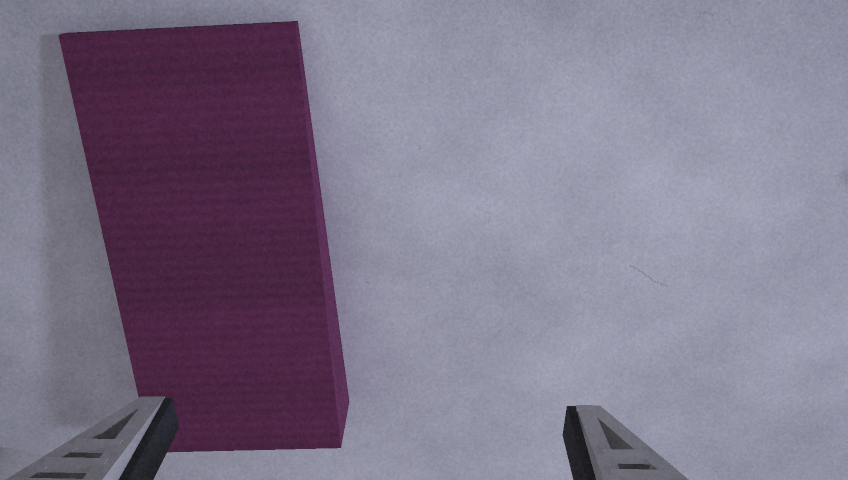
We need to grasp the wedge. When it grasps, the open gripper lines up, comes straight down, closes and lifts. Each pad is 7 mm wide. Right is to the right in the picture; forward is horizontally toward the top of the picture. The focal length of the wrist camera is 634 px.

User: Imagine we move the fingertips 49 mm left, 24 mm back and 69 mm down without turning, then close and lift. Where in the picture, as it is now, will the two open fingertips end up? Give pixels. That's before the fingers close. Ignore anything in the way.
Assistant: [108, 306] and [339, 310]

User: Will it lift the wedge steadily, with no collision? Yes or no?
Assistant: Yes

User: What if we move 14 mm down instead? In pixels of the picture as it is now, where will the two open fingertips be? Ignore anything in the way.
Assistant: [204, 359] and [550, 366]

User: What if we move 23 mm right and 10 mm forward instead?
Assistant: [303, 368] and [709, 376]
